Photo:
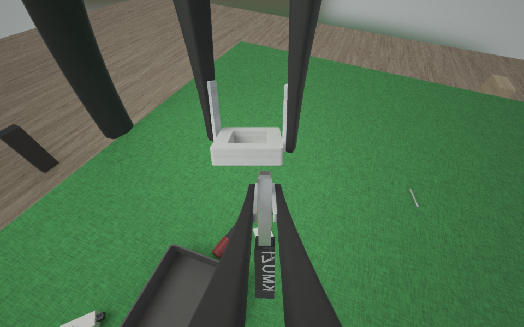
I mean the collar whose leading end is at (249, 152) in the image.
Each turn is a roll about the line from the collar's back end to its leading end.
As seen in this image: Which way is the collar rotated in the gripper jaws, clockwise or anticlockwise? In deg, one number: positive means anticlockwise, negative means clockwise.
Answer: 21.9
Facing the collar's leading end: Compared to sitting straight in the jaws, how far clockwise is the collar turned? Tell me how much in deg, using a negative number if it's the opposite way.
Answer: 21.9
